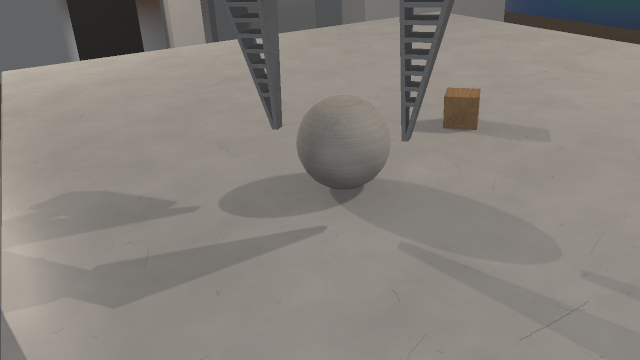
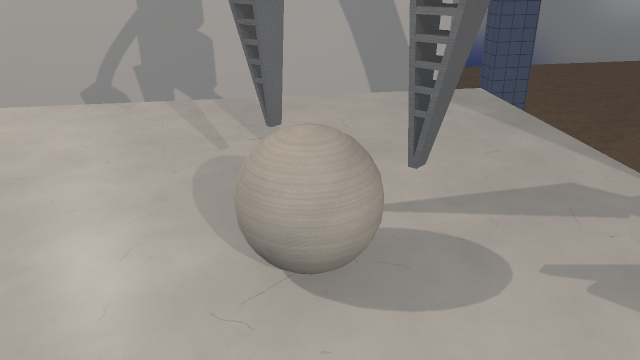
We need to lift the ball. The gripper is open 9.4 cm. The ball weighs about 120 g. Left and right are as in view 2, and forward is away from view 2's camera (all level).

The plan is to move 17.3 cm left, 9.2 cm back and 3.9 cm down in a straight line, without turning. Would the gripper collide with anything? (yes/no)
yes
